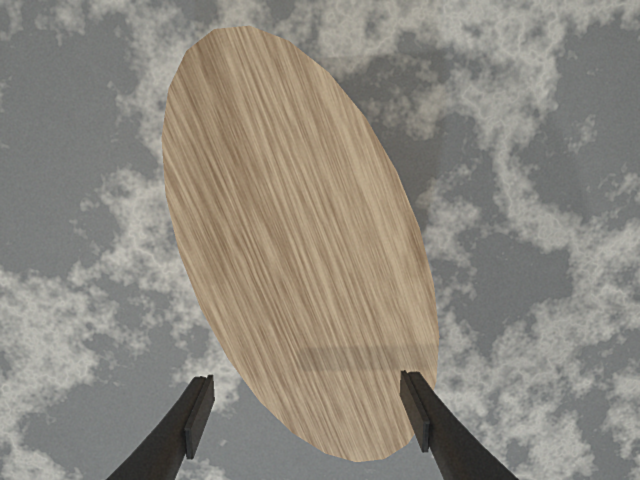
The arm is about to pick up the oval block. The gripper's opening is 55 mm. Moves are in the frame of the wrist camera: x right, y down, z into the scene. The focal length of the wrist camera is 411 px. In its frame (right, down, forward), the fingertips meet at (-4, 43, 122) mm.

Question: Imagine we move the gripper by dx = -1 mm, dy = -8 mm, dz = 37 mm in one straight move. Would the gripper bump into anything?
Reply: Yes
